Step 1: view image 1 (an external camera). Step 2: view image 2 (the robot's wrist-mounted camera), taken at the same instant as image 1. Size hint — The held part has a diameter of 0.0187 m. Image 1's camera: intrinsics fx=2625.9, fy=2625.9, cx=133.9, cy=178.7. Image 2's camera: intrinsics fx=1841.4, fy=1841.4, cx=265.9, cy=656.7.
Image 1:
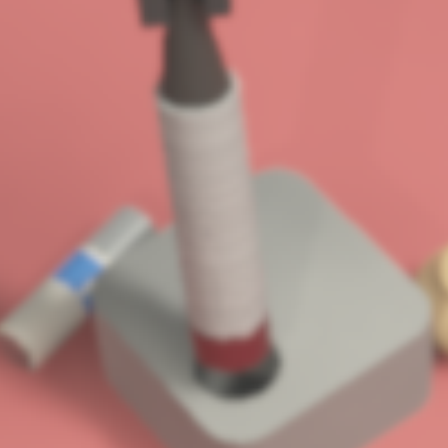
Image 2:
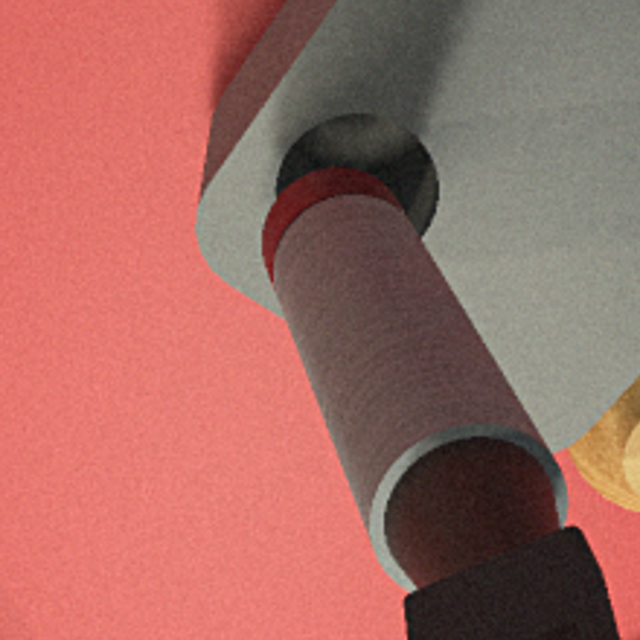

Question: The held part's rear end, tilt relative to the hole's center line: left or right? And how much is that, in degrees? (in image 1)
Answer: Left, 1°

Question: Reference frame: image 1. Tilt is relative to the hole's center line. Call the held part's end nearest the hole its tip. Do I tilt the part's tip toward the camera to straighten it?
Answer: No.

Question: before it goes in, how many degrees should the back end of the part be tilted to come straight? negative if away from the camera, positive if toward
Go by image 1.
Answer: +11°

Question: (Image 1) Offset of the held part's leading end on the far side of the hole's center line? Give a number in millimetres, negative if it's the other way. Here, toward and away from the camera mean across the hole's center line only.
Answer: -3.2

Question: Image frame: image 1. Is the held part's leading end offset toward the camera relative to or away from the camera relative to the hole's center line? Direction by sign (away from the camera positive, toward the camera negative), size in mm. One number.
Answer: -3.2
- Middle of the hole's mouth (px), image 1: (236, 364)
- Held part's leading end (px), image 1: (233, 347)
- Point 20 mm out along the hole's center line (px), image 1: (230, 313)
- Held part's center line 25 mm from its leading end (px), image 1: (221, 267)
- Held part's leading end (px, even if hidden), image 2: (332, 237)
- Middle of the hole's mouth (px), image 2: (357, 193)
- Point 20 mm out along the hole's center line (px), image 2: (357, 260)
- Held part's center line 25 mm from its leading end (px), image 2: (368, 309)
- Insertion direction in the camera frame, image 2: [0.04, -0.61, 0.79]
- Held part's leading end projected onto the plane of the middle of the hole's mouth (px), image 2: (333, 200)
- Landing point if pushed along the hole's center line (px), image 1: (236, 375)

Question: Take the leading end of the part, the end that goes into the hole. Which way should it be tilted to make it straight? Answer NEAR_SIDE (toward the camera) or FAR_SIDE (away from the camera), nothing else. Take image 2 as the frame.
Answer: NEAR_SIDE

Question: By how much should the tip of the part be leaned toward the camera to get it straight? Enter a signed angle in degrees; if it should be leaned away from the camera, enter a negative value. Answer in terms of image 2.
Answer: 5°
